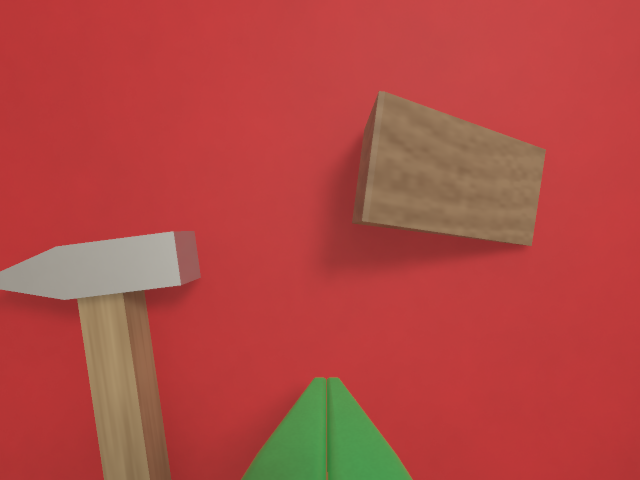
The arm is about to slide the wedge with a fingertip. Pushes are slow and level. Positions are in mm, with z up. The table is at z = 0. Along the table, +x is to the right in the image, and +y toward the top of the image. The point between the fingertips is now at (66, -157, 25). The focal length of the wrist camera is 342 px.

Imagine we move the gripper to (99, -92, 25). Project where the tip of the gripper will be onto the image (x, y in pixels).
(417, 212)

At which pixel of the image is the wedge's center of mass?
(430, 179)

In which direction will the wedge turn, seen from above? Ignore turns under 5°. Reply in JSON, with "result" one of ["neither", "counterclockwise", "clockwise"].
{"result": "neither"}
